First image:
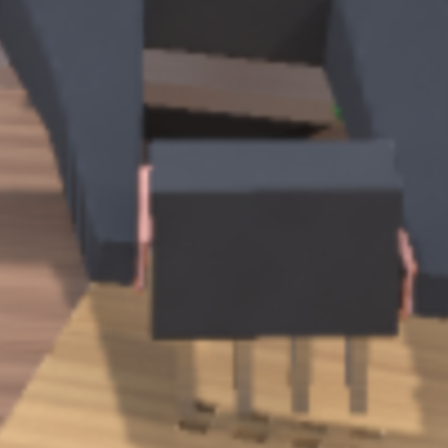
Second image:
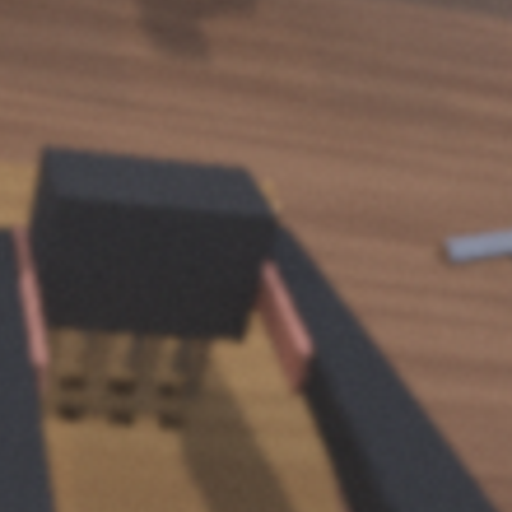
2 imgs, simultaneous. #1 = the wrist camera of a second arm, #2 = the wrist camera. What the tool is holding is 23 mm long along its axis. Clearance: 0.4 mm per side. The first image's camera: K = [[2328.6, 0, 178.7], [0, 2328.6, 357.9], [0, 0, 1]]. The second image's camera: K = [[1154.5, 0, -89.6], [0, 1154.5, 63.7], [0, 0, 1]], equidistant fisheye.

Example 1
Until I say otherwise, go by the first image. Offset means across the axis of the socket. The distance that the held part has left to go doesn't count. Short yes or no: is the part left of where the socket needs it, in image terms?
Yes

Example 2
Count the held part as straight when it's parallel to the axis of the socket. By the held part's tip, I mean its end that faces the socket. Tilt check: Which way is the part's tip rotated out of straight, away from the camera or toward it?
The tip is rotated 6° away from the camera.

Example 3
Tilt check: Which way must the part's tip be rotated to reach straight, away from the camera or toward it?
The tip must be rotated 6° toward the camera.

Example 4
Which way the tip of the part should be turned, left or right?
It should be turned to the left.

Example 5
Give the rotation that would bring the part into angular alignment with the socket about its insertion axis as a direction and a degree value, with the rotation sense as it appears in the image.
clockwise 10 deg
